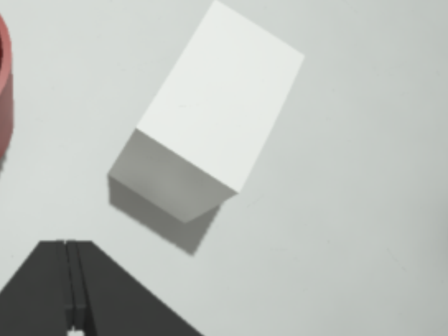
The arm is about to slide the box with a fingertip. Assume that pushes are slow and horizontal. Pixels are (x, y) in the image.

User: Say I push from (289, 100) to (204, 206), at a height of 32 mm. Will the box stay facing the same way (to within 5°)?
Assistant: No
